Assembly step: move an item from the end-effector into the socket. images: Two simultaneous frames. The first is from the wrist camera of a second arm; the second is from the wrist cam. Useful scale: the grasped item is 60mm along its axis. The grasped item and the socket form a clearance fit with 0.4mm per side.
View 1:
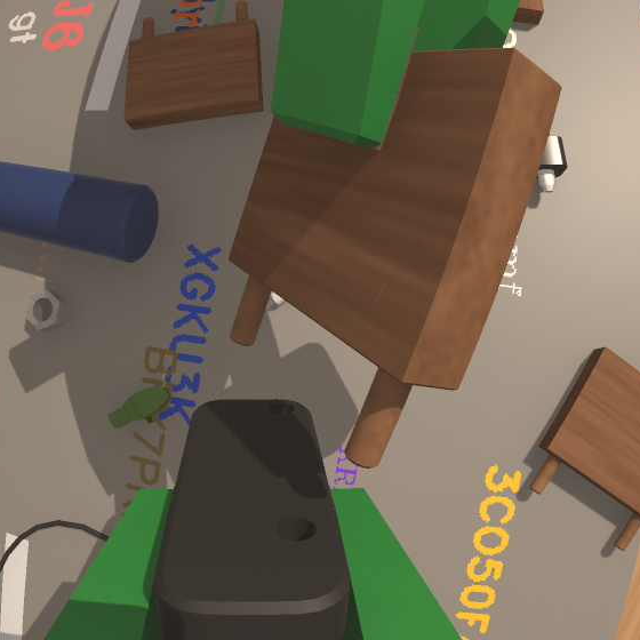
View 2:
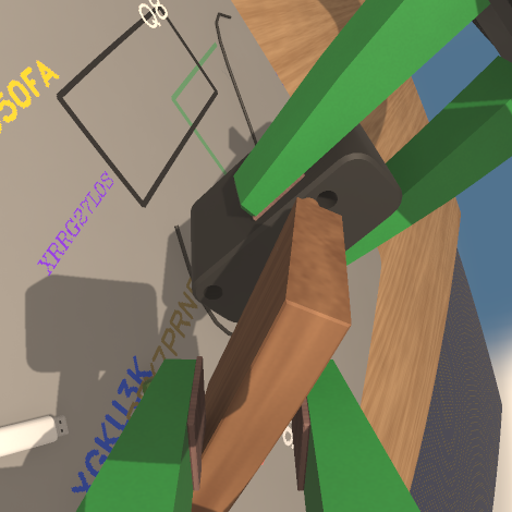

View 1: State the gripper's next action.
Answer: Tilt the item's tail end 18° left, pivoting on its leading end. Twist it 24° clockwise, as seen from its tail end. Then push it straight in.
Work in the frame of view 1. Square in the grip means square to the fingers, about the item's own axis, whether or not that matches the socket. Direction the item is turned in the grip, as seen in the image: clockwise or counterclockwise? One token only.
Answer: clockwise
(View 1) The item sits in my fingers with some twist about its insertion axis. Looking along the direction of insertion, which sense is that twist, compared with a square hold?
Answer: Clockwise
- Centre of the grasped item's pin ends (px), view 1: (289, 391)
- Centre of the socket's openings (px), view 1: (287, 457)
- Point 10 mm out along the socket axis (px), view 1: (288, 409)
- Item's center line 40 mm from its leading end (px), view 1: (364, 176)
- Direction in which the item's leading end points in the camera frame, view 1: [-0.30, 0.93, 0.22]
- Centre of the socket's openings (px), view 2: (267, 248)
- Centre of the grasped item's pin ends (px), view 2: (273, 278)
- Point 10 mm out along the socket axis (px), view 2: (271, 270)
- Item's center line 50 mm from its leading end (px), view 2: (252, 400)
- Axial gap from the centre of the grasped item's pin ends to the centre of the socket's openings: 13.7 mm
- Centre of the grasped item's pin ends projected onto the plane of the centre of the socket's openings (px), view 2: (267, 247)
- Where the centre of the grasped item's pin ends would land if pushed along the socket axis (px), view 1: (288, 457)
